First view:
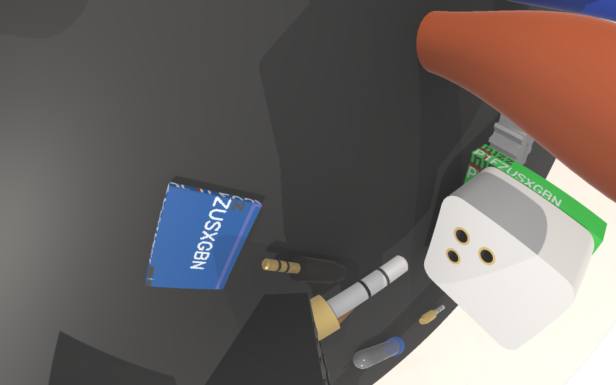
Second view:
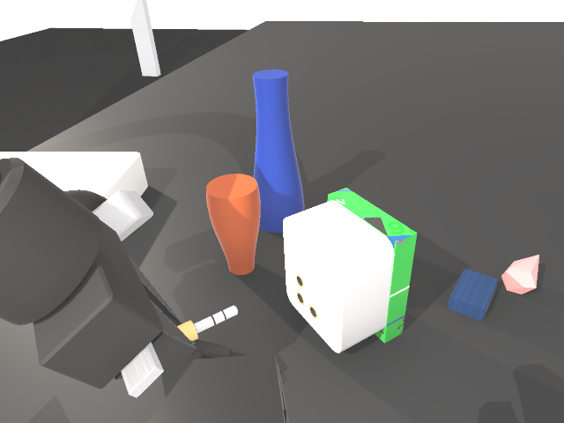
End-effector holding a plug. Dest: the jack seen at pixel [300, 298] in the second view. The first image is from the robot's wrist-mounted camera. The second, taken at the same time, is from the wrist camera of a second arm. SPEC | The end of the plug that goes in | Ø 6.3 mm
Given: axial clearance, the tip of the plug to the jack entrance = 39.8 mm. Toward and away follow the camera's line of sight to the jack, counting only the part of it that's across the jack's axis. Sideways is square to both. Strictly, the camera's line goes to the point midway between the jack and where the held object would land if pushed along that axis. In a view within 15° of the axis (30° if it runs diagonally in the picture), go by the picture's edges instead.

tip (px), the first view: [403, 261]
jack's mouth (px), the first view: [461, 236]
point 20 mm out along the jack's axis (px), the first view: [433, 260]
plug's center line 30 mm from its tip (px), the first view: [328, 311]
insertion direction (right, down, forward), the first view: [0.86, -0.40, 0.31]
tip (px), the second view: [236, 309]
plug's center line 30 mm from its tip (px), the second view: [194, 329]
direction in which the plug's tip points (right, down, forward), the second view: [0.85, -0.32, 0.43]
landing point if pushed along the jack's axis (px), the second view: [288, 286]
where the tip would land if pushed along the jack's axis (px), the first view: [469, 209]
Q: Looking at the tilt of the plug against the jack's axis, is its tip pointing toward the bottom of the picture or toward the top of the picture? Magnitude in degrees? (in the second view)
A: up, 0.8°
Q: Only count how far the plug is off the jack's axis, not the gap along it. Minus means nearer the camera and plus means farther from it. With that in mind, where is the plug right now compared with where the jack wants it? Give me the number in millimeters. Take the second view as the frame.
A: +11.3 mm
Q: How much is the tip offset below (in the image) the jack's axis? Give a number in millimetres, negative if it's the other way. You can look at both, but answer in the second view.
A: -10.8
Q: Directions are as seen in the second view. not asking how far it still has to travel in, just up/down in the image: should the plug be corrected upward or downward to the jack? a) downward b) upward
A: a
